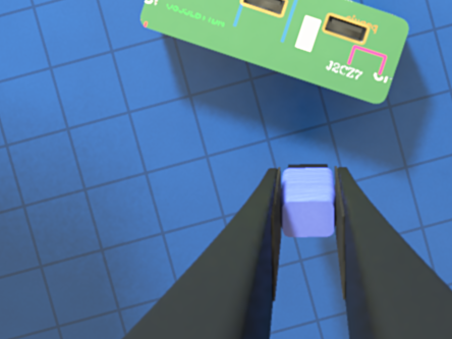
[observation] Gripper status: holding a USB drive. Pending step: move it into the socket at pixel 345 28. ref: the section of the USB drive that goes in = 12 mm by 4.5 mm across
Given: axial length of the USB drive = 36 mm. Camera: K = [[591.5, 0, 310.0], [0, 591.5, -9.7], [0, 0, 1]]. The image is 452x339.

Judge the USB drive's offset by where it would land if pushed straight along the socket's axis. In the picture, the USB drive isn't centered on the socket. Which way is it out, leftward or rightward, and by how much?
Leftward, 11.5 mm

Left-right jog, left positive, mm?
-11.5 mm
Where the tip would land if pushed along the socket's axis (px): (307, 170)
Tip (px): (307, 171)
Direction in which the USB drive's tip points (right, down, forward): [-0.01, -0.02, 1.00]
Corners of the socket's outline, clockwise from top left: (329, 14), (367, 27), (362, 42), (324, 29)

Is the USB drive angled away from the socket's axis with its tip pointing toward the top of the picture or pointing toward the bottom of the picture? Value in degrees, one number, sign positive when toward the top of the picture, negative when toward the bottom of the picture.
0.0

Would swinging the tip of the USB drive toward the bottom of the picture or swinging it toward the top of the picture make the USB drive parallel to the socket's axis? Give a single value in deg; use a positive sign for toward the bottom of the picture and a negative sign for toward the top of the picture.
0.0

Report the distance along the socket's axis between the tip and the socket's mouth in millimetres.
Unclear from nearly end-on: about 0 to 14 mm. A side view would help.

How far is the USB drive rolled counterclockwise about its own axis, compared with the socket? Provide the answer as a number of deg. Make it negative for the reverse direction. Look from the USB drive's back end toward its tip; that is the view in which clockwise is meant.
19.4

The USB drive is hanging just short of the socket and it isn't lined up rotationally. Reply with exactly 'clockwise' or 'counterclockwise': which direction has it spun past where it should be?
counterclockwise

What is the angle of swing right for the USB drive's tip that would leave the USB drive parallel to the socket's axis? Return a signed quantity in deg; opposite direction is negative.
0.0

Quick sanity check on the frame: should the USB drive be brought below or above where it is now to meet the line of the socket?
Above
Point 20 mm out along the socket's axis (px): (350, 35)
